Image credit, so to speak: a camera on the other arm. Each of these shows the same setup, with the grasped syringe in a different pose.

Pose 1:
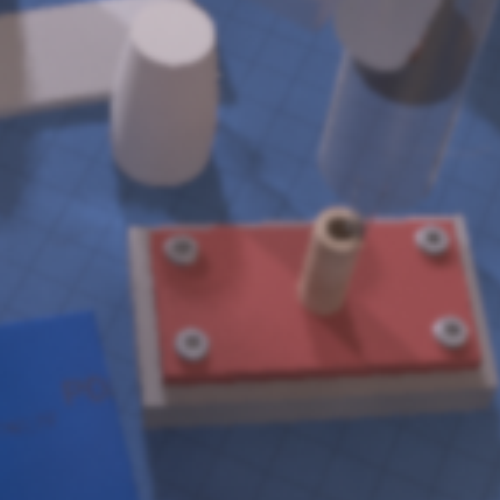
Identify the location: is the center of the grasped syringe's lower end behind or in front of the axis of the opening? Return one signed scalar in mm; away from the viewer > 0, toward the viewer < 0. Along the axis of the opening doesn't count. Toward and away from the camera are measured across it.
1.2
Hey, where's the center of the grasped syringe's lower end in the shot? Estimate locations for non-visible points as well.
(358, 227)
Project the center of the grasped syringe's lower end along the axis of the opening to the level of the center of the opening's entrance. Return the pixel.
(358, 228)
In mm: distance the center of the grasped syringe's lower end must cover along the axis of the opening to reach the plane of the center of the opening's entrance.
0.2 mm

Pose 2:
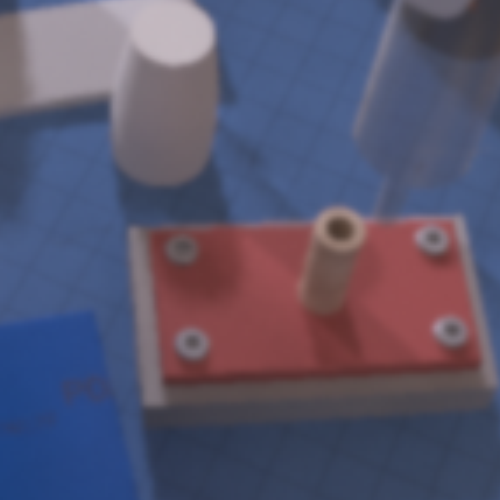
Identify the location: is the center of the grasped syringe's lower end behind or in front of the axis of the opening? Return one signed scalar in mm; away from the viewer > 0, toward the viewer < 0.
-1.6
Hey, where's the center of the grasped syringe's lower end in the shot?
(384, 218)
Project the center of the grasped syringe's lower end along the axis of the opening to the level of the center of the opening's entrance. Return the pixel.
(375, 247)
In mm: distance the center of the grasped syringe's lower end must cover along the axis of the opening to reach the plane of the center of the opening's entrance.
9.1 mm

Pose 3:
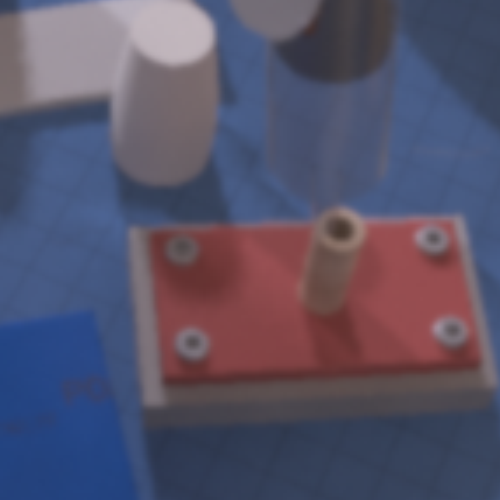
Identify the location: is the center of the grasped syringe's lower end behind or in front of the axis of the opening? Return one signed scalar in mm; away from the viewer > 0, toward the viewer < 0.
-3.2
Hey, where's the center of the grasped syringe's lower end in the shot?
(323, 226)
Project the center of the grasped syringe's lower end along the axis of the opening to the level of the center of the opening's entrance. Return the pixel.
(320, 239)
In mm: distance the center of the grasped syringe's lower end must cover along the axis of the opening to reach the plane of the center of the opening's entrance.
4.0 mm

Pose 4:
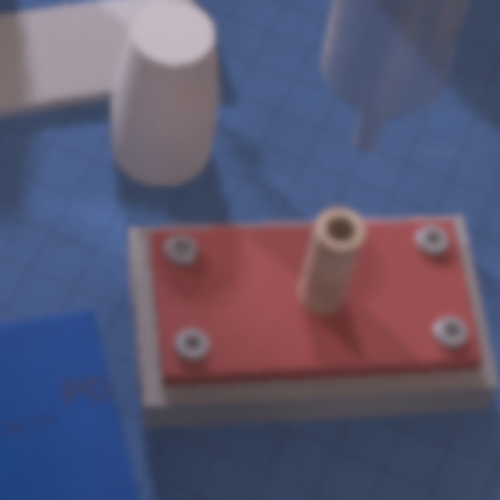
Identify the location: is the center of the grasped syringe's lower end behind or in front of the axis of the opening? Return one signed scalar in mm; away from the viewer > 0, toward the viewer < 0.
4.2
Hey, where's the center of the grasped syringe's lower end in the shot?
(365, 144)
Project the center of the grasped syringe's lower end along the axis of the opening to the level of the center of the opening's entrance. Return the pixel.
(346, 209)
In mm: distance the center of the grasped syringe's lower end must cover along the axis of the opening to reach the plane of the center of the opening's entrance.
18.8 mm

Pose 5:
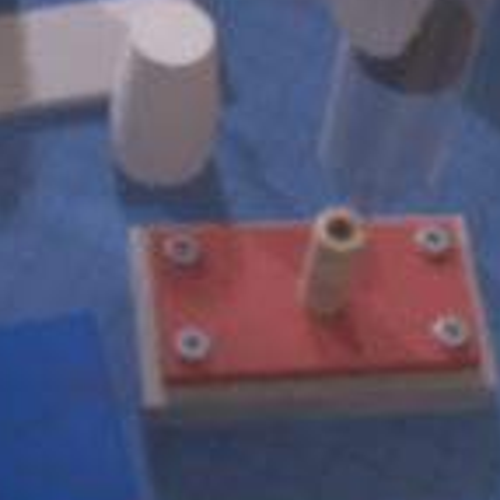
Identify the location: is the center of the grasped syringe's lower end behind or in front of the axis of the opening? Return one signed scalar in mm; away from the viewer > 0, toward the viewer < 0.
0.0
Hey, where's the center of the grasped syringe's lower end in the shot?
(360, 224)
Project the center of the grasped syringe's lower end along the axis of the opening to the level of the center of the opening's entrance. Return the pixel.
(357, 233)
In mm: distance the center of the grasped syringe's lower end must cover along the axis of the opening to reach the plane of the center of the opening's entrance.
3.0 mm

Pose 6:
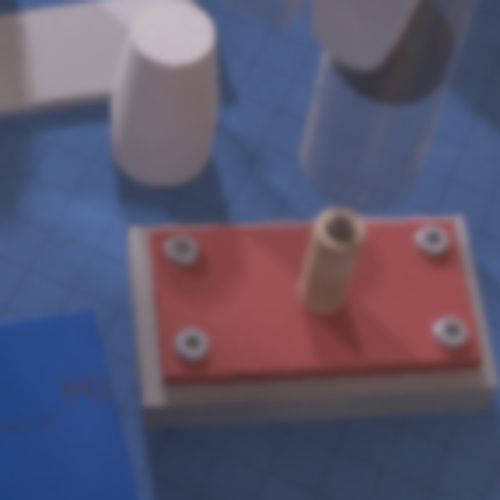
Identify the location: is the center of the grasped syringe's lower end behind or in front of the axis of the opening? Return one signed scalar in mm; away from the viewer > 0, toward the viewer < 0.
0.0
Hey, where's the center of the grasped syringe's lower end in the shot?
(340, 227)
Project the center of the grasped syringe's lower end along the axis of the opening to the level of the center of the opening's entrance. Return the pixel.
(340, 228)
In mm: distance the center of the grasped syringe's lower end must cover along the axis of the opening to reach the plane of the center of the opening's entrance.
0.4 mm

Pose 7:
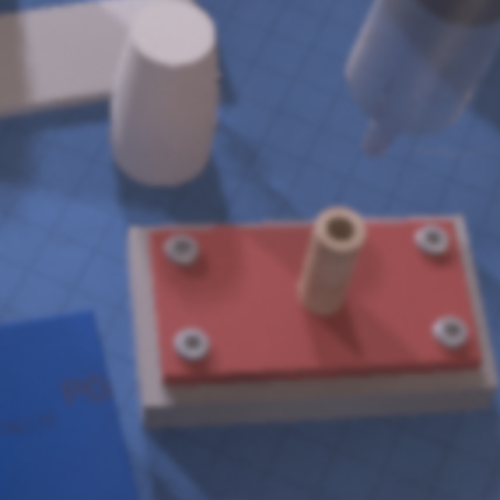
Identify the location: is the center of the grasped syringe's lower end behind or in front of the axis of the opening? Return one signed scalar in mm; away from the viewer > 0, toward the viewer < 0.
5.4
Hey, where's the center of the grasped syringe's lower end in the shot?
(374, 147)
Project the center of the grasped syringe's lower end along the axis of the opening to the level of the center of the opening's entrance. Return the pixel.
(356, 206)
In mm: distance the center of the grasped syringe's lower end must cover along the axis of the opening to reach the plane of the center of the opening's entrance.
17.1 mm

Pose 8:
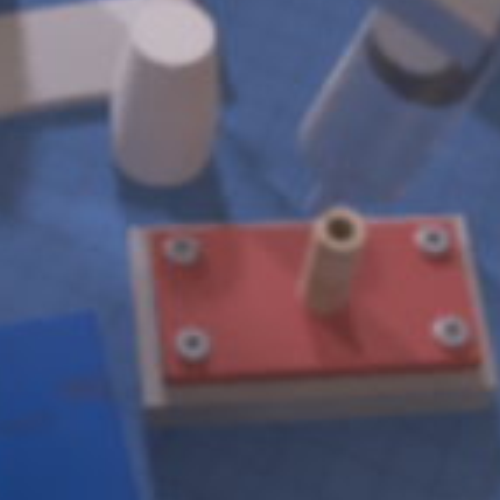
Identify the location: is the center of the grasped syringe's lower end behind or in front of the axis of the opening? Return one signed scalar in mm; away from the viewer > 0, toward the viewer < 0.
-2.5
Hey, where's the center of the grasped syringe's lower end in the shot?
(317, 209)
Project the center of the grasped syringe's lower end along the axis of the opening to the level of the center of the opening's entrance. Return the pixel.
(311, 233)
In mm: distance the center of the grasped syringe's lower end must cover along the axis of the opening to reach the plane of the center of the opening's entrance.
7.2 mm
